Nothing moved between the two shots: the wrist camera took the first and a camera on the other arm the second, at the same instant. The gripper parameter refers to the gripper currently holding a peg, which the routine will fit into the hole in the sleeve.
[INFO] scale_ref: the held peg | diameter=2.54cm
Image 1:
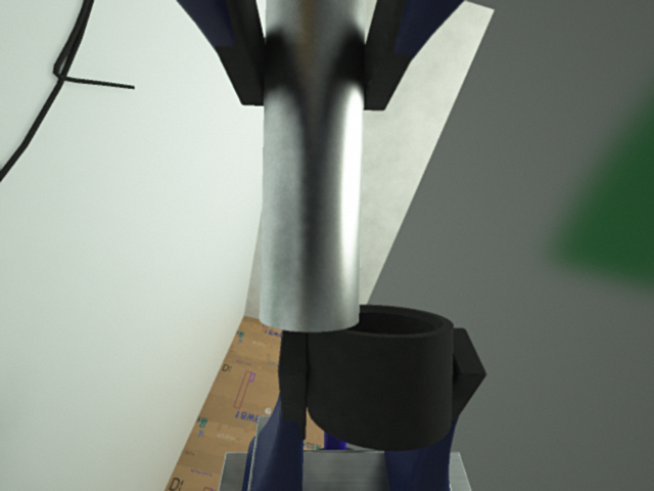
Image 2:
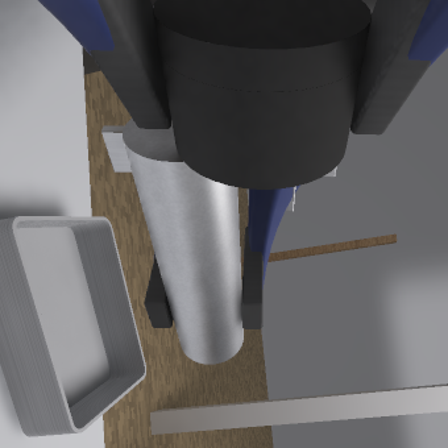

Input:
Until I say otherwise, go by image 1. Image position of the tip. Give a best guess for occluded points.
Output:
(309, 318)
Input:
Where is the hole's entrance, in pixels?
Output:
(378, 317)
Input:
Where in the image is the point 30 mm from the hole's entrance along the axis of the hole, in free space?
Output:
(380, 206)
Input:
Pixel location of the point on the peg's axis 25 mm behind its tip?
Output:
(311, 221)
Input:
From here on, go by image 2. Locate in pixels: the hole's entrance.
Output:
(261, 138)
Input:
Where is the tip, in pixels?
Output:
(179, 130)
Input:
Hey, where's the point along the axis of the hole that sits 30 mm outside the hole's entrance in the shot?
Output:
(260, 240)
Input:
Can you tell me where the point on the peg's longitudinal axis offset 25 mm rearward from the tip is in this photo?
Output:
(193, 217)
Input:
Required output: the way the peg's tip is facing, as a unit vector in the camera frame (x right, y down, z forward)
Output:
[0.03, -0.59, -0.81]
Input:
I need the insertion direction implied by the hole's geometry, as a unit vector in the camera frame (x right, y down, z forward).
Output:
[0.03, -0.60, -0.80]
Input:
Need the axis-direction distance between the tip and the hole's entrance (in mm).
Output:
0.3
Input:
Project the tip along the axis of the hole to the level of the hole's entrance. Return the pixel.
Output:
(179, 128)
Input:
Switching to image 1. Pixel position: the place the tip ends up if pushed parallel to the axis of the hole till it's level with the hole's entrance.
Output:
(309, 319)
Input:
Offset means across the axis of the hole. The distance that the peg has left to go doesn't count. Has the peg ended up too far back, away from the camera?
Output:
No
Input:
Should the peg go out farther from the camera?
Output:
Yes
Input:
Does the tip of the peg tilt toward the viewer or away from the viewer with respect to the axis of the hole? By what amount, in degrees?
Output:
1 degree away
